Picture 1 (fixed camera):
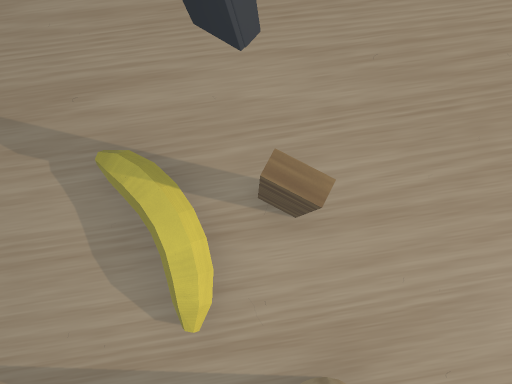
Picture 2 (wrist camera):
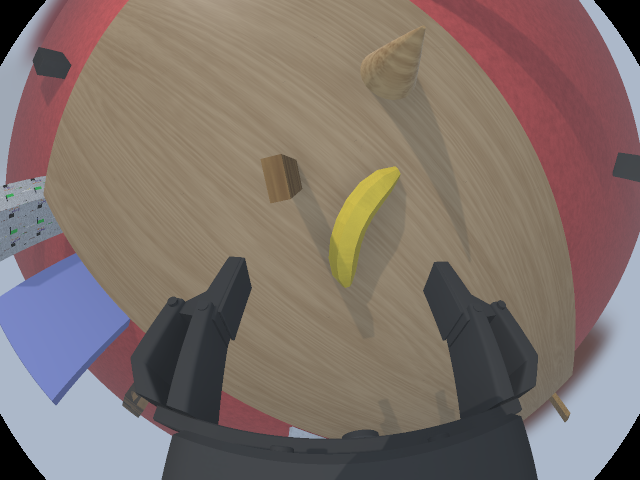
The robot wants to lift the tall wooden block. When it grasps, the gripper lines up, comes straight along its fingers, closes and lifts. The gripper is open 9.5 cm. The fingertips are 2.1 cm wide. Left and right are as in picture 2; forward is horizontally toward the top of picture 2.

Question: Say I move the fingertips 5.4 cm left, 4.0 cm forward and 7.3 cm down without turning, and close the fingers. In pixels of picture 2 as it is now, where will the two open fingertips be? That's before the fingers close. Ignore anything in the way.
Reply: (212, 188) and (327, 187)

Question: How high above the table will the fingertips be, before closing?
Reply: 6.4 cm

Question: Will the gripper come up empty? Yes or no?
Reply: No

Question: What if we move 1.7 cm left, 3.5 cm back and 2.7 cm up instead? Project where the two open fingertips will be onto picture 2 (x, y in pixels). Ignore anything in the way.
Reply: (213, 353) and (400, 361)

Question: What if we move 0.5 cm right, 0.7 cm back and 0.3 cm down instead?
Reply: (261, 282) and (431, 284)

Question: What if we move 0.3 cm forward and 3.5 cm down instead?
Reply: (264, 245) and (407, 248)

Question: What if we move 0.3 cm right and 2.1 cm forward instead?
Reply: (249, 234) and (438, 239)
